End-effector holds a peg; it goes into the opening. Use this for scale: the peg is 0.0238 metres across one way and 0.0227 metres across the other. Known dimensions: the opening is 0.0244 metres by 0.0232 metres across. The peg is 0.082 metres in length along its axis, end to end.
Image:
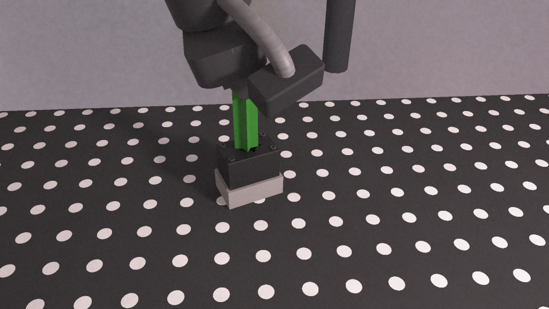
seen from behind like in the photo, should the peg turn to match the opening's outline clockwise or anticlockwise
anticlockwise

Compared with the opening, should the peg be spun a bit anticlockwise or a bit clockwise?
anticlockwise

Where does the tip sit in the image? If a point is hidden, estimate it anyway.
[246, 145]

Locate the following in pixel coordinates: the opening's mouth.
[249, 145]

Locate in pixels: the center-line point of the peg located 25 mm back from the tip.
[245, 125]

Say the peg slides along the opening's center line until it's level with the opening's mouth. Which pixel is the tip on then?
[246, 146]

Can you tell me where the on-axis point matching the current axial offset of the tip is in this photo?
[249, 144]
